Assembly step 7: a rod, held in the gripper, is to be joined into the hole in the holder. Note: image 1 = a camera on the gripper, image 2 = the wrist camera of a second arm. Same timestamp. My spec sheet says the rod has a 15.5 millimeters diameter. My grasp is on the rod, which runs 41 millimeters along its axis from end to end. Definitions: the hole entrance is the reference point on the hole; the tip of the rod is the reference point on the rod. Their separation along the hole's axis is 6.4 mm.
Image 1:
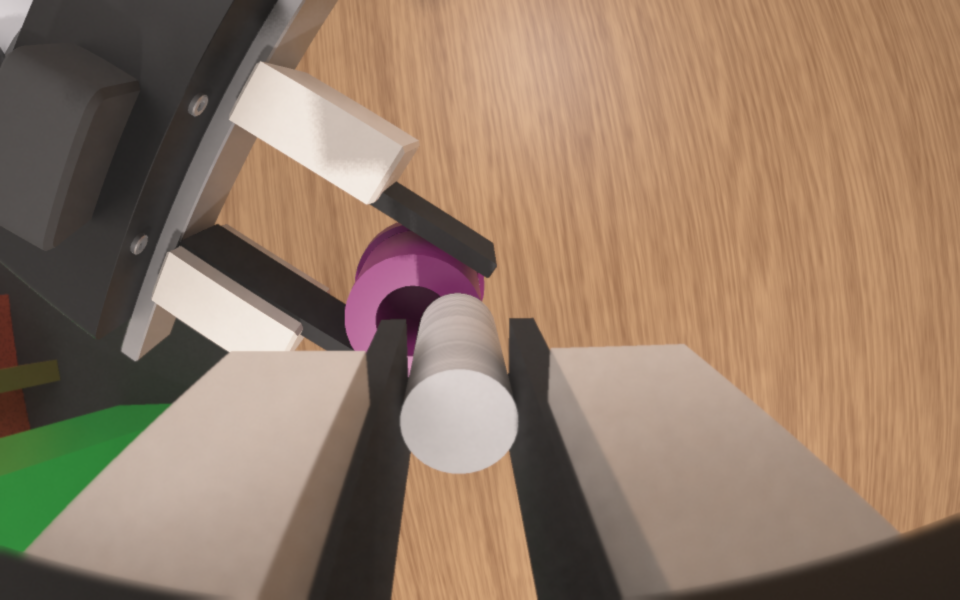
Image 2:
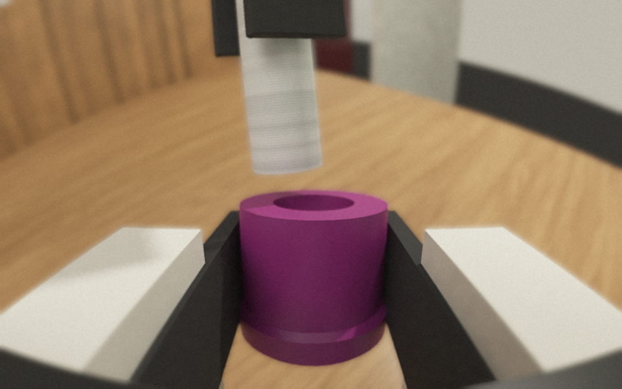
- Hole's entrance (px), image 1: [413, 322]
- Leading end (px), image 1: [457, 330]
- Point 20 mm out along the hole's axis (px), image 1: [407, 365]
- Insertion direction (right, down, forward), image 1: [-0.06, -0.37, 0.93]
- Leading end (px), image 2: [287, 167]
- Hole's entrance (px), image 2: [313, 201]
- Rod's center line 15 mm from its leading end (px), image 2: [280, 99]
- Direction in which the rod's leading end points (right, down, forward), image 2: [0.09, 0.96, 0.26]
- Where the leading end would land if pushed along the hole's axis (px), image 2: [288, 195]
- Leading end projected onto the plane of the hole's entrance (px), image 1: [457, 318]
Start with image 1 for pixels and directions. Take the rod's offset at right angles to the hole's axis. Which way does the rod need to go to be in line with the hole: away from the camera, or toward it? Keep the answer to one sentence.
It needs to go away from the camera.
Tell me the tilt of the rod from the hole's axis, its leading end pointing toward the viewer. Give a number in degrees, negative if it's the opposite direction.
-7
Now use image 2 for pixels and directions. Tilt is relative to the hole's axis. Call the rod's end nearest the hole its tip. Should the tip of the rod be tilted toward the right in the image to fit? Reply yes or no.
no
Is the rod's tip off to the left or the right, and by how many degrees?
The right, 6°
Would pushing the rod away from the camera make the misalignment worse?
Yes
